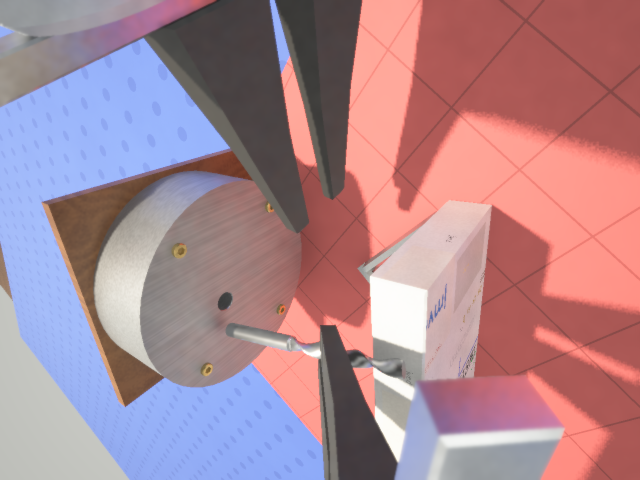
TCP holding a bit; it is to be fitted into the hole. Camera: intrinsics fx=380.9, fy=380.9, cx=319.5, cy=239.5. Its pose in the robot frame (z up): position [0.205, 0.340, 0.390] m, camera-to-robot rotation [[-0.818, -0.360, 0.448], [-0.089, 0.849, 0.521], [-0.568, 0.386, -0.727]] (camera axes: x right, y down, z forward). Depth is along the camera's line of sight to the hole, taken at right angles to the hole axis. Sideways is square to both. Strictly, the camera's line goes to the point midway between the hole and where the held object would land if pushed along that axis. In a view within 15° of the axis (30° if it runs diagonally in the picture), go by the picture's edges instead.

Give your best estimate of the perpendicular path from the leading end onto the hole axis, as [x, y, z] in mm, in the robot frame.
[1.8, -11.2, -2.5]
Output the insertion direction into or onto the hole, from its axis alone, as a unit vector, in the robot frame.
[0.99, 0.16, 0.00]
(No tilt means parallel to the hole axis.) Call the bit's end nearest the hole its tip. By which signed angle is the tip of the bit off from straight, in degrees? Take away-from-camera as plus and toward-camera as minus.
+11°
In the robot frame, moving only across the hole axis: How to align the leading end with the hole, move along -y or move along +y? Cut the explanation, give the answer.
-y
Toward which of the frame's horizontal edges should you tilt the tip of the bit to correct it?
Toward the top edge
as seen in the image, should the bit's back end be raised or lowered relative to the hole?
it should be lowered.
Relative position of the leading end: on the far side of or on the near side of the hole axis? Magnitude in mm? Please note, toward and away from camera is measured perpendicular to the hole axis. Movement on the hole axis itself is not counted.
7 mm to the far side
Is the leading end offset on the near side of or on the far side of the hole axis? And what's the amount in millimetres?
7 mm to the far side
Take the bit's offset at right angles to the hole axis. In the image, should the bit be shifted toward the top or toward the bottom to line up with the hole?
Toward the top
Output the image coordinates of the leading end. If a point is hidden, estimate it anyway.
(230, 329)
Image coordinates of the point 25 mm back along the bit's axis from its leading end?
(273, 339)
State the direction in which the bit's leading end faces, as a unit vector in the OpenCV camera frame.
[-0.79, 0.00, 0.62]
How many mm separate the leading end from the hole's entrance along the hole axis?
3 mm
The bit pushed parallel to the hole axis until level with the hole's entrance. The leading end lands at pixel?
(225, 327)
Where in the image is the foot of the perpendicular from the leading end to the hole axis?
(230, 303)
